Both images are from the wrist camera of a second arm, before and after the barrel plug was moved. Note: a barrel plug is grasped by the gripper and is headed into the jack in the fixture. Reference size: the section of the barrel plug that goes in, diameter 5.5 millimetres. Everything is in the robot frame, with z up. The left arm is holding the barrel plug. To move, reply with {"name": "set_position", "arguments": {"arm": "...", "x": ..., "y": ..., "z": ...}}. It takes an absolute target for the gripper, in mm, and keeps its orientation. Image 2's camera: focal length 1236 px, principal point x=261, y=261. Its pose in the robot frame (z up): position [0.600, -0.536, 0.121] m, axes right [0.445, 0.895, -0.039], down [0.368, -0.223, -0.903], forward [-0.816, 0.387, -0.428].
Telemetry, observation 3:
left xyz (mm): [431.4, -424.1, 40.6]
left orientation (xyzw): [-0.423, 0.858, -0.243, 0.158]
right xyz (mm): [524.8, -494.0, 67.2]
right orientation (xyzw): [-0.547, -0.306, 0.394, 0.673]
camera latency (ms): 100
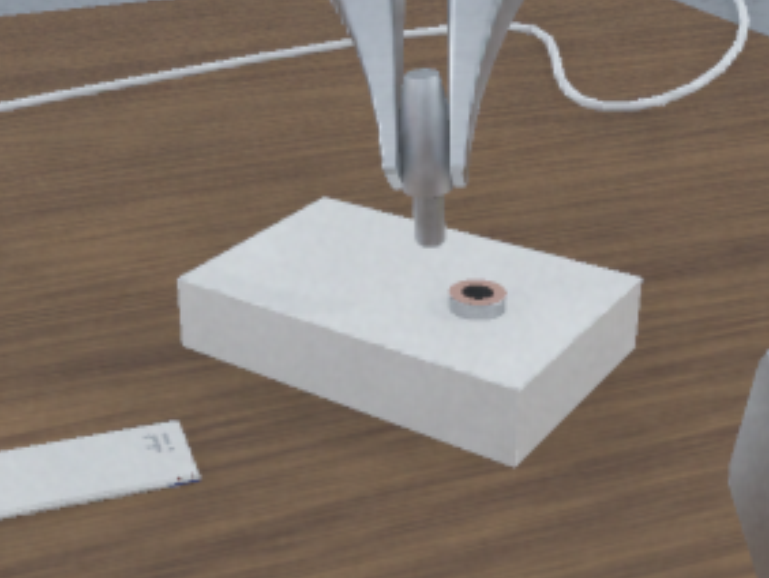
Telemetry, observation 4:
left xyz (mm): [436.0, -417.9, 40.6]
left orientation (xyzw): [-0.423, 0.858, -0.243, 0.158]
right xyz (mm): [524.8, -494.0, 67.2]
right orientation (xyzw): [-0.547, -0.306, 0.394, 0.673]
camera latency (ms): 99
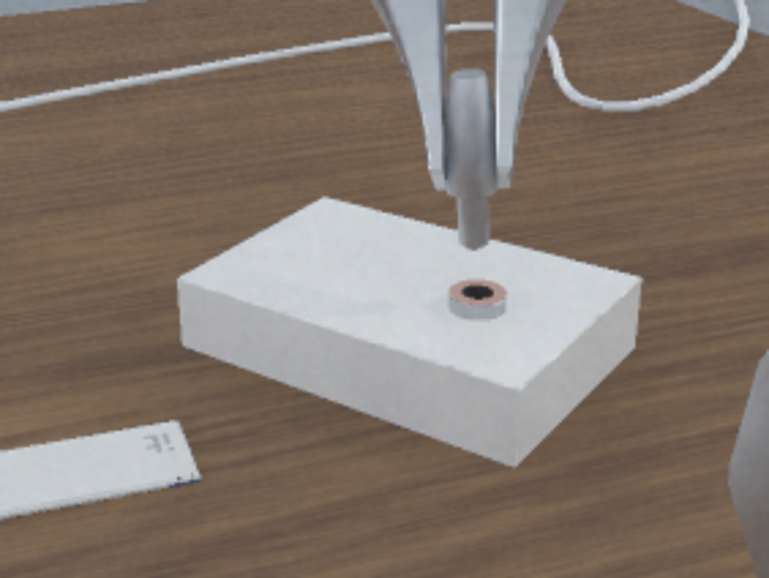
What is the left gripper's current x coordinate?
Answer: 436.0 mm
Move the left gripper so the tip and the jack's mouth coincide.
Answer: {"name": "set_position", "arguments": {"arm": "left", "x": 437.1, "y": -417.6, "z": 31.7}}
